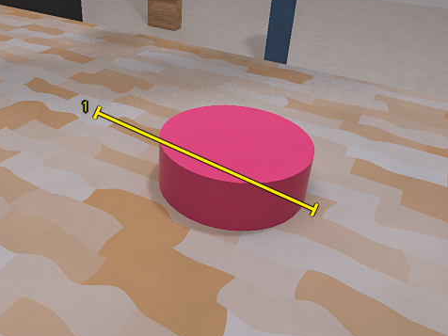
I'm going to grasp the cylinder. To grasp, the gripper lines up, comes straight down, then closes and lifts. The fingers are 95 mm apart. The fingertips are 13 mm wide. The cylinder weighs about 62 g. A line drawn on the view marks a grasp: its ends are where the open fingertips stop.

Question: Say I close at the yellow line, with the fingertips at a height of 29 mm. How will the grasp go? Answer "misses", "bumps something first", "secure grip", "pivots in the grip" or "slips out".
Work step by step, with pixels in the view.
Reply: Open fingertips: [97, 112] and [314, 209]
Way in: clear.
Between the pads: nothing. They close 7 mm short of it.
Answer: misses
